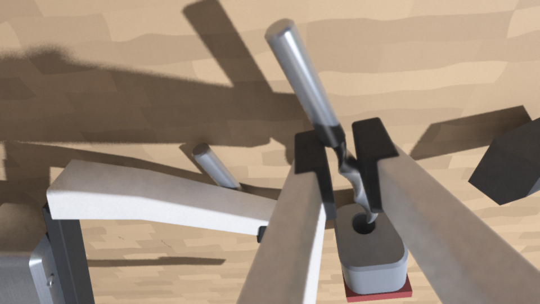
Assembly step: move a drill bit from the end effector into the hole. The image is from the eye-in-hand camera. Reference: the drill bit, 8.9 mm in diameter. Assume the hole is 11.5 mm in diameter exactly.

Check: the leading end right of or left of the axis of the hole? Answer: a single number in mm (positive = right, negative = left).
4.6
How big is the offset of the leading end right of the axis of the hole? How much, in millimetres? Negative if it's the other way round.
4.6
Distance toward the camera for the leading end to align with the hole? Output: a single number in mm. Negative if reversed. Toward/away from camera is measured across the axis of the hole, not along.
-0.7
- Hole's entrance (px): x=363, y=223
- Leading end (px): x=372, y=216
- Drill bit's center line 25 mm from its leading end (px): x=358, y=188
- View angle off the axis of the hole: 29°
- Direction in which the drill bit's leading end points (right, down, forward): [0.45, 0.61, 0.65]
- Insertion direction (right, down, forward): [0.27, 0.66, 0.70]
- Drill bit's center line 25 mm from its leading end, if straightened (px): x=370, y=186
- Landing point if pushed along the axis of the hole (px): x=373, y=224
